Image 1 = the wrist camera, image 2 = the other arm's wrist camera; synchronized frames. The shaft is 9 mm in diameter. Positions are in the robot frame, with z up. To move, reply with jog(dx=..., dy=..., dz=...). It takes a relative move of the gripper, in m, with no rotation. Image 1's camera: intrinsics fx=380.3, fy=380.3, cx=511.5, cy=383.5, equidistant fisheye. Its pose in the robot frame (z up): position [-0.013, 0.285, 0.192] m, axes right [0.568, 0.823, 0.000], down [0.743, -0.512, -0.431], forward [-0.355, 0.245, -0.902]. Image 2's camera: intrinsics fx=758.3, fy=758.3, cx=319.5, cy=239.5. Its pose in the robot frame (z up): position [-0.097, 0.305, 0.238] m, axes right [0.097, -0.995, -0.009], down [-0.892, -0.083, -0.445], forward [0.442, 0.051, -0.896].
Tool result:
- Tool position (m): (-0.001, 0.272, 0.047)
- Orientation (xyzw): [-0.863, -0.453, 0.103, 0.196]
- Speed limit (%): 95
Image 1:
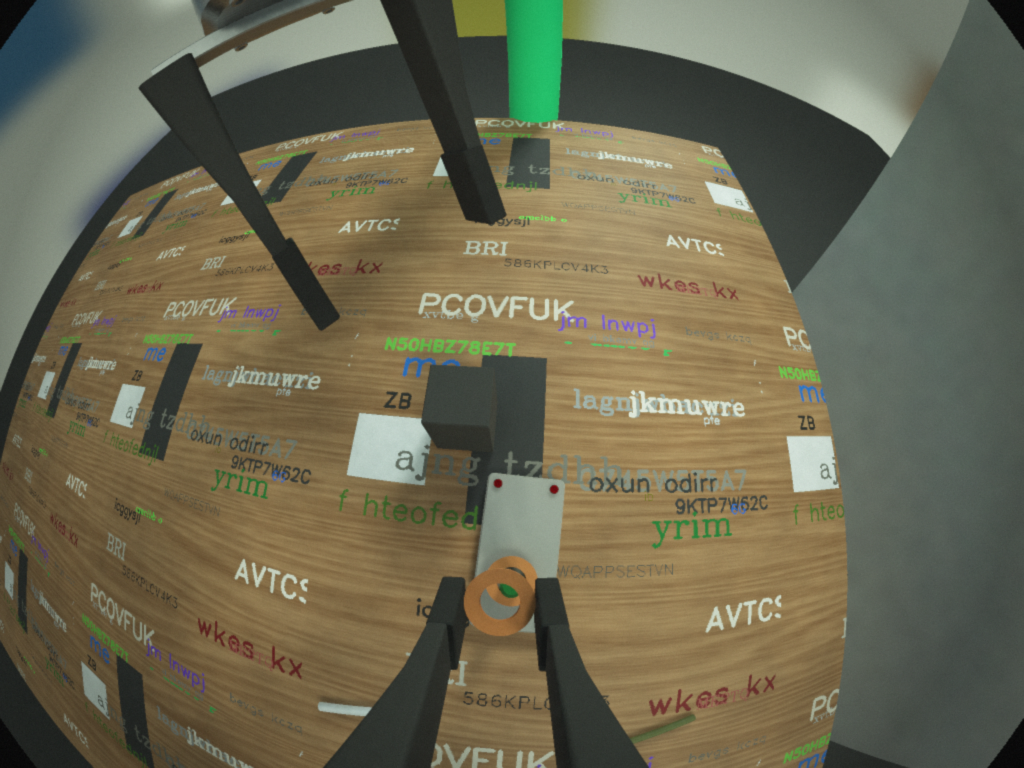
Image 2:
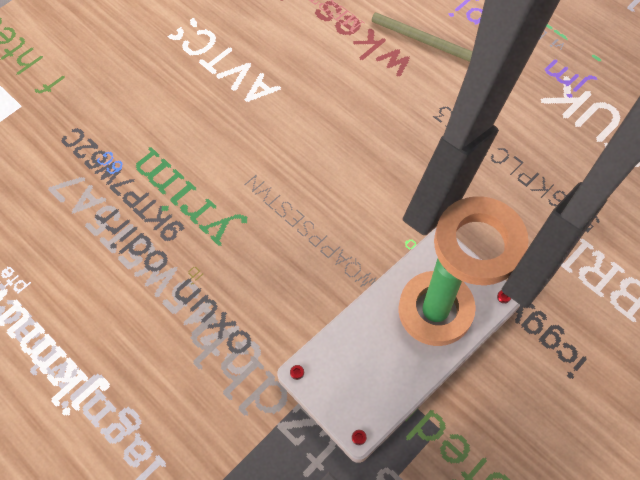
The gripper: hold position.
jog(dx=0.000, dy=0.000, dz=0.000)
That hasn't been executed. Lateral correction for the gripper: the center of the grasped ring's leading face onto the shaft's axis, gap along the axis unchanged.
jog(dx=-0.001, dy=0.006, dz=0.000)
